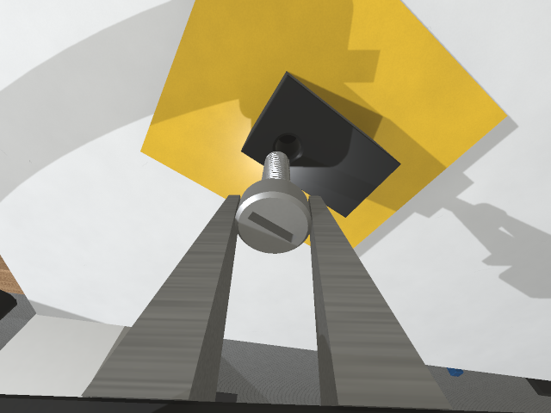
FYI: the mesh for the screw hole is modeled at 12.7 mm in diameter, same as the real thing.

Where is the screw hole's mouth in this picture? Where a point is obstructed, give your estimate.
(288, 148)
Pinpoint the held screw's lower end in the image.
(277, 162)
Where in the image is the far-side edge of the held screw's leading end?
(277, 173)
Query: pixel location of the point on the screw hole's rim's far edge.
(287, 160)
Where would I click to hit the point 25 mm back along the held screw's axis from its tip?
(275, 186)
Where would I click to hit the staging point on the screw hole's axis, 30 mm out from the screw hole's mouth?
(289, 173)
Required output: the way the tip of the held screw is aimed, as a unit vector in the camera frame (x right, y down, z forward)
[0.03, -0.53, 0.85]
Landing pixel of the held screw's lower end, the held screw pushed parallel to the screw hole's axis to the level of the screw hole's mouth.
(277, 156)
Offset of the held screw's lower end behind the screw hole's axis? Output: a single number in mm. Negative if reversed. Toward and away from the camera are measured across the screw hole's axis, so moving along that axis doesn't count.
+4
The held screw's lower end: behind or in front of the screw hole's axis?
Behind
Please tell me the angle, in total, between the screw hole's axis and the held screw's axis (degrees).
0°
